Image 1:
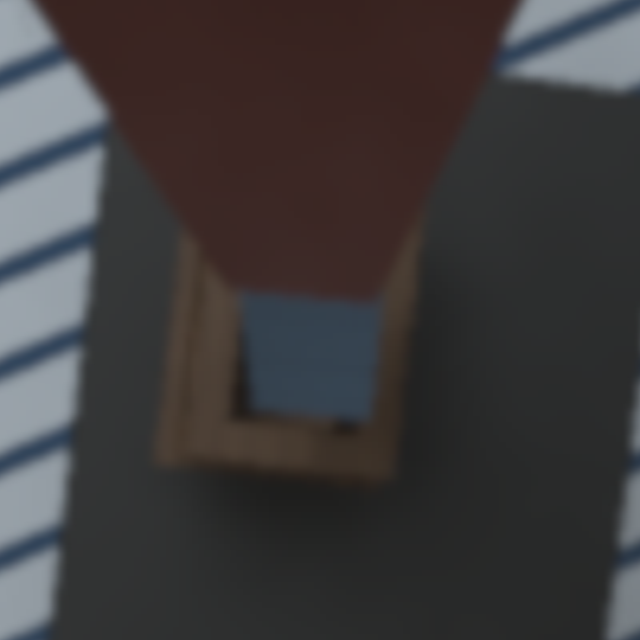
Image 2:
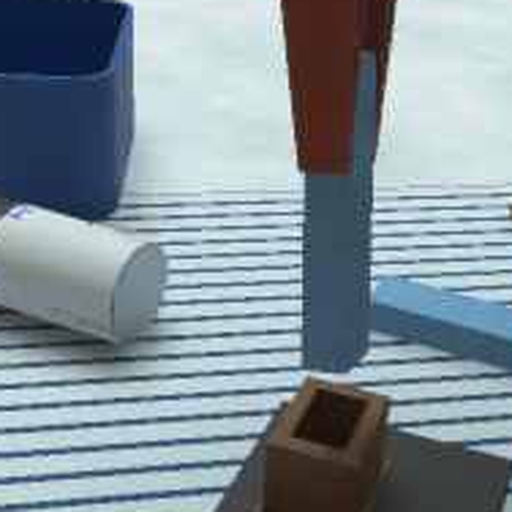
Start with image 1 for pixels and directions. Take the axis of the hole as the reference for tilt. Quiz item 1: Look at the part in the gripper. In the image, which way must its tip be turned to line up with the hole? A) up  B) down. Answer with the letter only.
A
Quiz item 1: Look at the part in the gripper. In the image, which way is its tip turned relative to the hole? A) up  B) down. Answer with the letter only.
B
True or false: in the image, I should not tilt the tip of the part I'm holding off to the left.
False
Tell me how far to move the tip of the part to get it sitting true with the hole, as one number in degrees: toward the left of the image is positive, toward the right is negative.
6°
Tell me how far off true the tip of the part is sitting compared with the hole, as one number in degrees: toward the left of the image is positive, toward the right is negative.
-6°
